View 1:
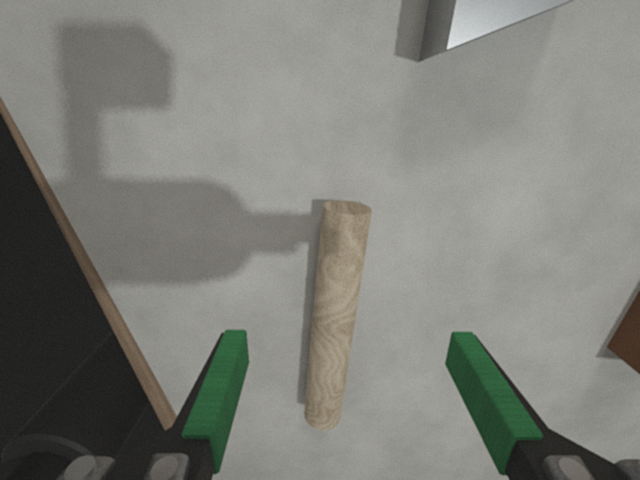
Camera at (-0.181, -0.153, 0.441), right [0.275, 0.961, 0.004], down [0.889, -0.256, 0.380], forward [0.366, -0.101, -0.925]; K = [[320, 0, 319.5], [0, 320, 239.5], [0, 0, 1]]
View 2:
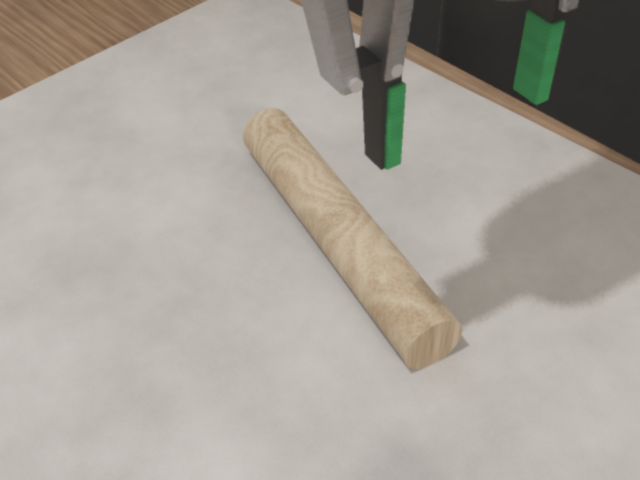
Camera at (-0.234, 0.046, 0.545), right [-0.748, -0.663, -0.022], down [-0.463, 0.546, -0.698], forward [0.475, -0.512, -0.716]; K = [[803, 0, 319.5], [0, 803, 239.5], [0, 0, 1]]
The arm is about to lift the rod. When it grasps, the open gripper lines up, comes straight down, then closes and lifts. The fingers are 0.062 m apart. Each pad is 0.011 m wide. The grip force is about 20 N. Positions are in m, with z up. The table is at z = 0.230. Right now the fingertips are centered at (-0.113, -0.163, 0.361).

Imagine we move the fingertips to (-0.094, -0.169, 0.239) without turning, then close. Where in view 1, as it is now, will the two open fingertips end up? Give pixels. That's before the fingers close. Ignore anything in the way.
(286, 246) and (376, 247)

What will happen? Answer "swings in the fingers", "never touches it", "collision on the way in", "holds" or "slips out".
holds

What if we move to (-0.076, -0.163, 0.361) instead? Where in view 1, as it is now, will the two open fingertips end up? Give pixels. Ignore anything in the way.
(285, 425) and (460, 426)

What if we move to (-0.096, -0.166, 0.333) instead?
(271, 332) and (421, 334)
